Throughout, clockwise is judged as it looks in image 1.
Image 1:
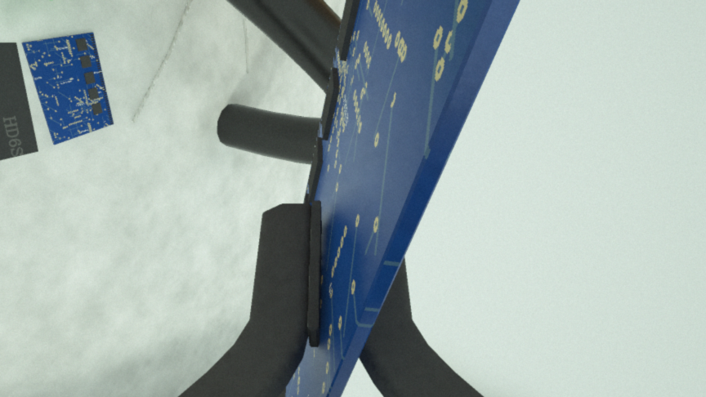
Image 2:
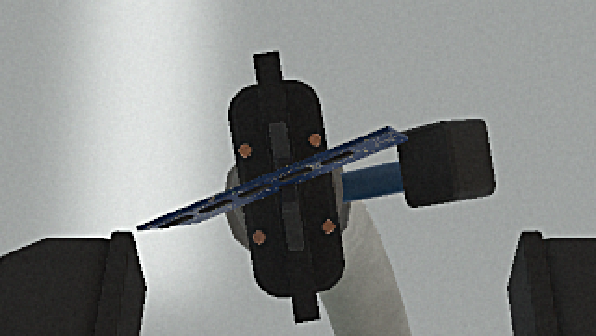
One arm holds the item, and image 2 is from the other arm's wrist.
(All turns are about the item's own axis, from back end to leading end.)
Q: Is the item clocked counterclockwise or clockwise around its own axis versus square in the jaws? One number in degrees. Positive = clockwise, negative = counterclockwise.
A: 11.7
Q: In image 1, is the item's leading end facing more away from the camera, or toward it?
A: away
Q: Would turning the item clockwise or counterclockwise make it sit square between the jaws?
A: counterclockwise
